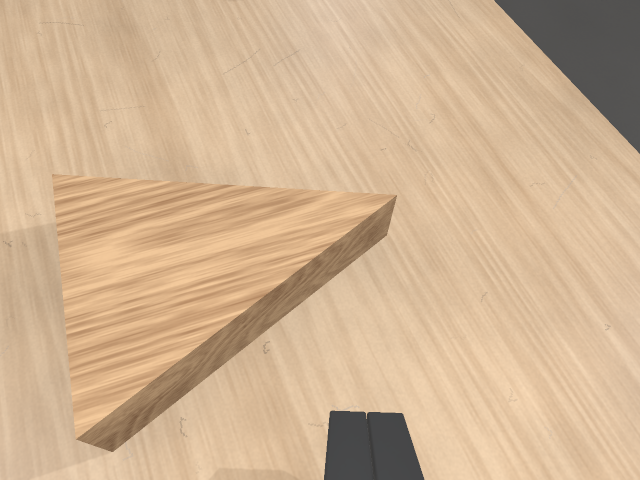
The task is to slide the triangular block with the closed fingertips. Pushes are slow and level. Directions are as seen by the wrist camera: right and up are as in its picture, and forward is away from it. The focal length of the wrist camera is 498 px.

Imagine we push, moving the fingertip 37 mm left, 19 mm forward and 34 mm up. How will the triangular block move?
It slides along with almost no turn.
